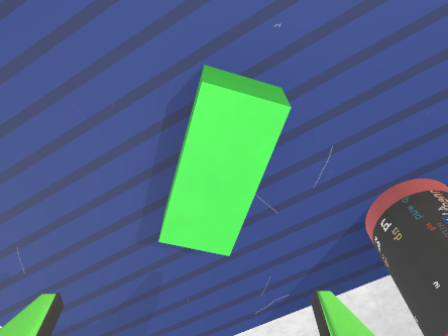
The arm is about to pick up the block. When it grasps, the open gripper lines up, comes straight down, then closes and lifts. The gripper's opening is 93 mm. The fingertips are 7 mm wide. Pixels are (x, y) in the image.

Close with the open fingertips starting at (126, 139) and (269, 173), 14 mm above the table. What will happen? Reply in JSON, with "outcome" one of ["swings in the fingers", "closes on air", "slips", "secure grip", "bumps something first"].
{"outcome": "secure grip"}
